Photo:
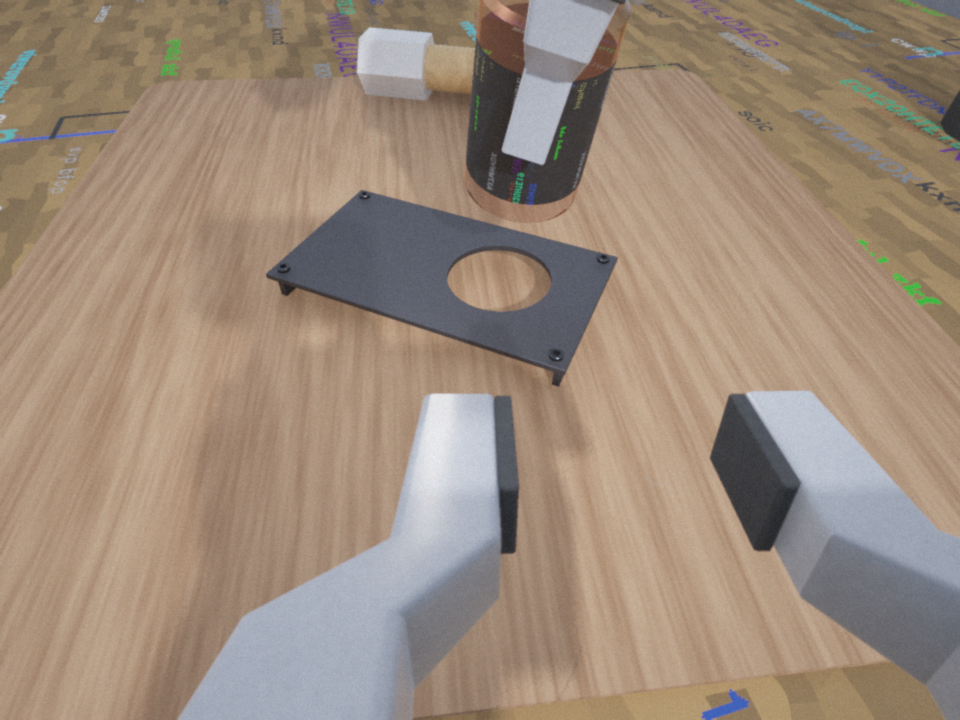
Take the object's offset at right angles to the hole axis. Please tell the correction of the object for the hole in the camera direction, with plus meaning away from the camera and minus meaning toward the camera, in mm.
+1.7 mm

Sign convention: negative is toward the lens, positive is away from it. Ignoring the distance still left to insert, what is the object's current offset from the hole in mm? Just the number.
-1.7

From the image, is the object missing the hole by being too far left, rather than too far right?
No

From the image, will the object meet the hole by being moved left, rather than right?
Yes

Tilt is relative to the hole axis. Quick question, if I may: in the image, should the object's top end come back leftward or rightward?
It should come back 5° leftward.

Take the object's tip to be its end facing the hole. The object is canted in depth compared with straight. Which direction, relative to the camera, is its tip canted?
Away from the camera
